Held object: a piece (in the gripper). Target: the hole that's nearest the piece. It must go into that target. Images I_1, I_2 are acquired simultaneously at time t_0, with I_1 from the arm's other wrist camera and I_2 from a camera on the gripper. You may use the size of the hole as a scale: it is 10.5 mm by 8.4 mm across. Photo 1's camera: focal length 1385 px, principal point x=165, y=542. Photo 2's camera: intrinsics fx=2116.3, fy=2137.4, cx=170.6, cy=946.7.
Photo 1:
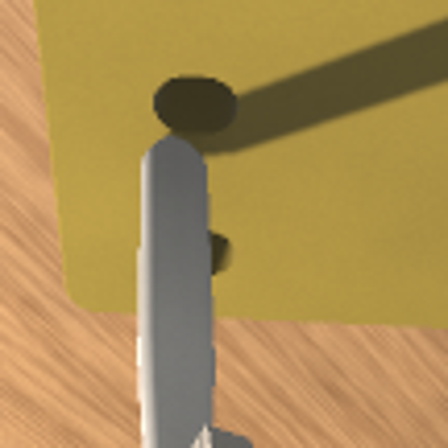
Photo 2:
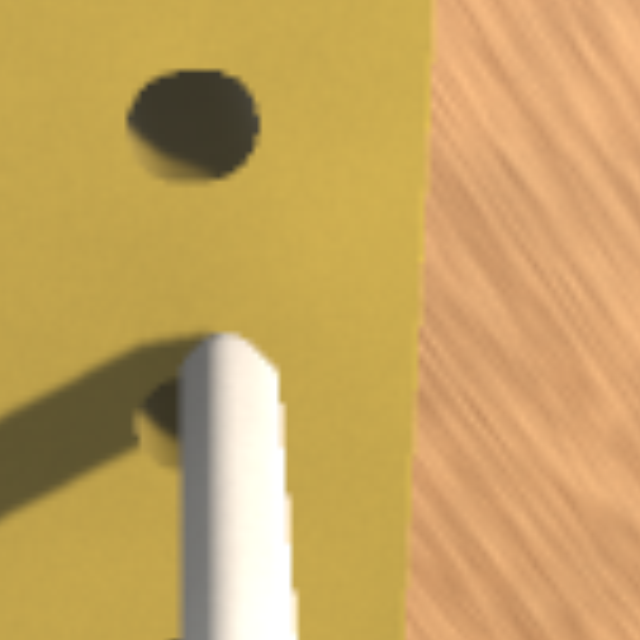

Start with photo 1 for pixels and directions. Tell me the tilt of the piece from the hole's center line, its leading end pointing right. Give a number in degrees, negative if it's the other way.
-4.1

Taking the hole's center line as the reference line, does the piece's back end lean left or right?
right

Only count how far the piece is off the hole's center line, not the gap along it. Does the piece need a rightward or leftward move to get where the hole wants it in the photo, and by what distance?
Rightward, 1.9 mm

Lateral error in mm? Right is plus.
-1.9 mm

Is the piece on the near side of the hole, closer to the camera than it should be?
No

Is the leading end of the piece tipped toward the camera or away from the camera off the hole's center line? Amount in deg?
away, 9.6°

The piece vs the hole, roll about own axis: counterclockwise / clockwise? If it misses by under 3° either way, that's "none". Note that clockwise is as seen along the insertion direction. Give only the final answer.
clockwise

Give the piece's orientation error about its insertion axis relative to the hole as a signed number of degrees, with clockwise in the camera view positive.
24.9°

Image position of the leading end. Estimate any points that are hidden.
x=174, y=151

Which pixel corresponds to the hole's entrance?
x=195, y=105

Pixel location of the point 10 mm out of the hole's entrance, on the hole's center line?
x=189, y=157

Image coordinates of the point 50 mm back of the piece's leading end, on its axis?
x=176, y=403

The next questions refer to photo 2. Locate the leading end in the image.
x=228, y=355

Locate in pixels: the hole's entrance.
x=197, y=424

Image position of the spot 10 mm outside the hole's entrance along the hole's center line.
x=209, y=473

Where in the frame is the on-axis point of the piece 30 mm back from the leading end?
x=236, y=570

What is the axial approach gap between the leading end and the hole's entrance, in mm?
1.1 mm

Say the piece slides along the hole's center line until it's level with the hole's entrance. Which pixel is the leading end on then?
x=227, y=351

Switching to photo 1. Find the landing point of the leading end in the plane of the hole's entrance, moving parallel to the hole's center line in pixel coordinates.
x=175, y=145

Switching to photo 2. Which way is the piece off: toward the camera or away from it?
Toward the camera, 5.4 mm.
